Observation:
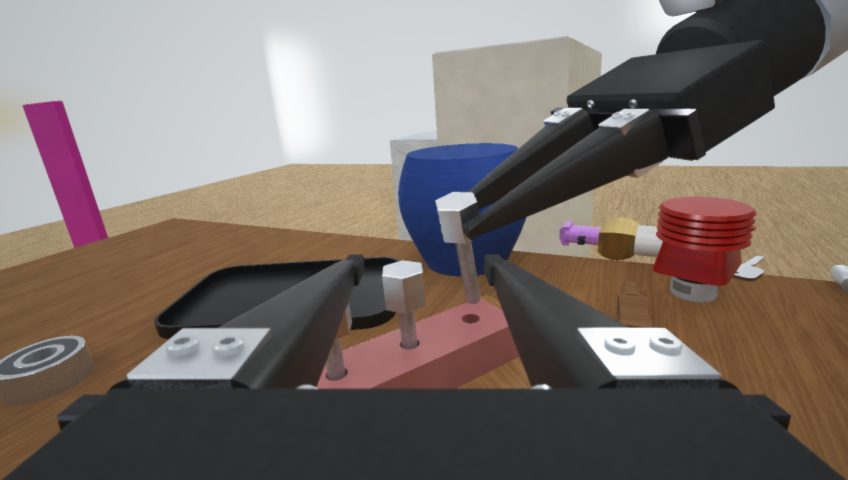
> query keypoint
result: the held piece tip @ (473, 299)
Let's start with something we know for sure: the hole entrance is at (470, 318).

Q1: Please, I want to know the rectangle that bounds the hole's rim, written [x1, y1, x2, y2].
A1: [461, 313, 480, 323]
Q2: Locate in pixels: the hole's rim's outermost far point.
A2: (470, 313)
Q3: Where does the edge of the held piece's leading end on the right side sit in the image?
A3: (480, 298)
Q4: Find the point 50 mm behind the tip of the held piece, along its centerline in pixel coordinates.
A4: (460, 227)
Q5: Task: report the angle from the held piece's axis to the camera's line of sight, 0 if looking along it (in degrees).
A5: 52 deg
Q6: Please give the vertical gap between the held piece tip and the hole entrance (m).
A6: 0.0110 m
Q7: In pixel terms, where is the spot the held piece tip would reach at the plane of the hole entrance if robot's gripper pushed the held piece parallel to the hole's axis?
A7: (474, 315)
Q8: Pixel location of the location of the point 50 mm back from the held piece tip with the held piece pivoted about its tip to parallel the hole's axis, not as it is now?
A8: (470, 219)
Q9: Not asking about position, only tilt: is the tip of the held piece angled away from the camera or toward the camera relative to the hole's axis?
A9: away
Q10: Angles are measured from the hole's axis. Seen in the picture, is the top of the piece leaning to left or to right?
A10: left
